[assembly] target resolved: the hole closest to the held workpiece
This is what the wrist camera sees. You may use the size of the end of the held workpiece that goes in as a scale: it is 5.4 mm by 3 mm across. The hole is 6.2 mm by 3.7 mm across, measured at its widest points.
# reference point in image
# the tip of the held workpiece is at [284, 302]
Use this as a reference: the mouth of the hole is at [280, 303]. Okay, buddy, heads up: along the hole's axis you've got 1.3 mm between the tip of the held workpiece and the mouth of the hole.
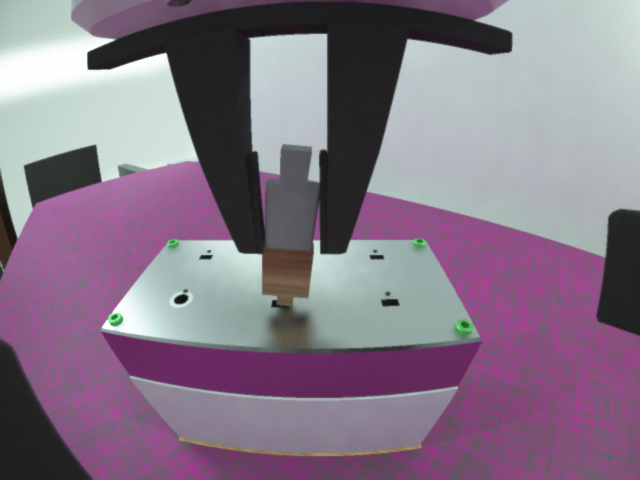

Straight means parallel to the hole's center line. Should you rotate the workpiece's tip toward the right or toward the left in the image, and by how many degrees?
Toward the right, 7°
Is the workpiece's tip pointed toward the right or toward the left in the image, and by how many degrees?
Toward the left, 7°
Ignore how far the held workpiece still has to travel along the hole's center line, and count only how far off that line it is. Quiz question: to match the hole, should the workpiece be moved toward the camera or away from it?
Away from it
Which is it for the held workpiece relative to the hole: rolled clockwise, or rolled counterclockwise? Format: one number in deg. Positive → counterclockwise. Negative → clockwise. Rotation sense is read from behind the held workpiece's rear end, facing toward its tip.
2
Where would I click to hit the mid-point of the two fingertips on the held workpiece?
[292, 250]
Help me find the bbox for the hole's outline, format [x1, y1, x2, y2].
[270, 300, 289, 307]
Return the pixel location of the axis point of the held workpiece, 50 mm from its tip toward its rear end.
[296, 152]
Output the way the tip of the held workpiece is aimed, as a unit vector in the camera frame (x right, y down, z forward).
[-0.12, 0.87, 0.48]
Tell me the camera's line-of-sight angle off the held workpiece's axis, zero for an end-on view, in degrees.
48°
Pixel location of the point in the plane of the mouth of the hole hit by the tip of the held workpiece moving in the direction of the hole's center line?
[285, 305]
